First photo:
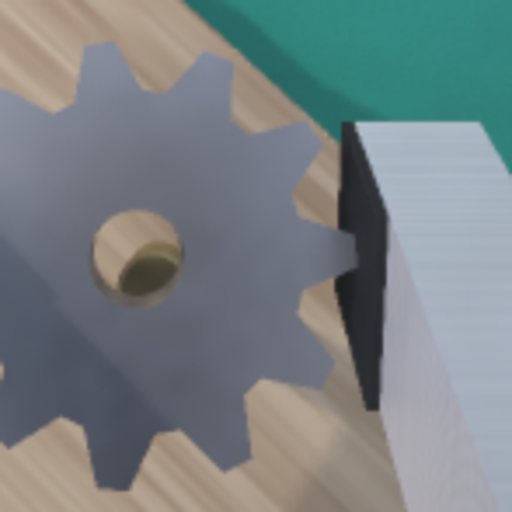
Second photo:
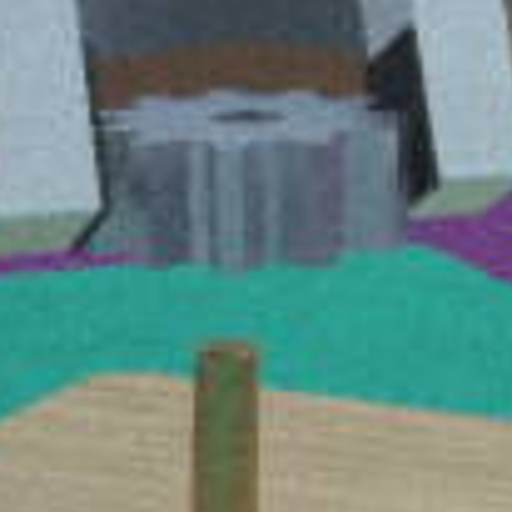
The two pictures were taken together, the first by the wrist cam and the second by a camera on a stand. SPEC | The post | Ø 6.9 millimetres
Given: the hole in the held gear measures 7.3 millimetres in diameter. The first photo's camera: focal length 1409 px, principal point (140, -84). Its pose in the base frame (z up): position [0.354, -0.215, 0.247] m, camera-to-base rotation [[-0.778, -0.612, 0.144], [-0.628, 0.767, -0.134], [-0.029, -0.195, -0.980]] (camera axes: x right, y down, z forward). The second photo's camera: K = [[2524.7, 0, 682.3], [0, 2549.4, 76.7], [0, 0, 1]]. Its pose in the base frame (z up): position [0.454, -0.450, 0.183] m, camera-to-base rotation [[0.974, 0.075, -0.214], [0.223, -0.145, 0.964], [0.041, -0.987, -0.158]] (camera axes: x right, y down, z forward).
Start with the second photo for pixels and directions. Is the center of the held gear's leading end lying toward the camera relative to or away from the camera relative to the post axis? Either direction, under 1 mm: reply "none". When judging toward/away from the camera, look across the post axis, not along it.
Toward

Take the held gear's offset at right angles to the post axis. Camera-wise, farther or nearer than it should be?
Nearer

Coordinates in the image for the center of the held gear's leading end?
(249, 236)

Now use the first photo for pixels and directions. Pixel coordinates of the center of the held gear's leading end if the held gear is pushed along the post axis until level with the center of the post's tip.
(141, 246)

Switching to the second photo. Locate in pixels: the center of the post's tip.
(226, 345)

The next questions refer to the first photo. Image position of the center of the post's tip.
(153, 288)

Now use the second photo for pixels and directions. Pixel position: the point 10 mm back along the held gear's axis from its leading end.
(247, 141)

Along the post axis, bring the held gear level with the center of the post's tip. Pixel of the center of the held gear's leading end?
(247, 353)

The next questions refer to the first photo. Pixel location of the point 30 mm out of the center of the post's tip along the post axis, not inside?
(145, 315)

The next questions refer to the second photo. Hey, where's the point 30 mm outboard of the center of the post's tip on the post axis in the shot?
(230, 63)

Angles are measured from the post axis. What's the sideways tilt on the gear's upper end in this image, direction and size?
Left, 2°

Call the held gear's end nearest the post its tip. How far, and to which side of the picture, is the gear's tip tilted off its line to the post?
2° to the right

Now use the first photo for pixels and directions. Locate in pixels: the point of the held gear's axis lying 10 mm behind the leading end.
(137, 257)

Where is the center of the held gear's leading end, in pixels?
(137, 251)
